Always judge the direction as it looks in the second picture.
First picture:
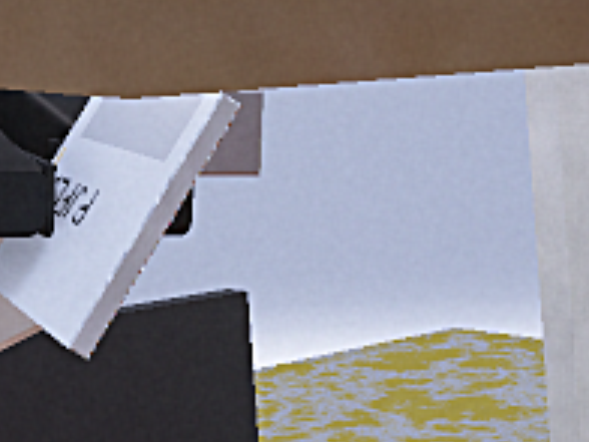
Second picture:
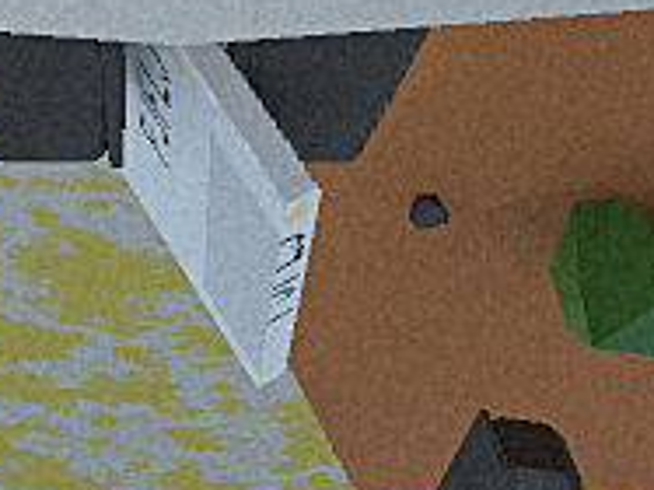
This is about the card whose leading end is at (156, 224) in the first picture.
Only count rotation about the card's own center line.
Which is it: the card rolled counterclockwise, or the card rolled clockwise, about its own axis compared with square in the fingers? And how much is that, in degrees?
Counterclockwise, 31 degrees
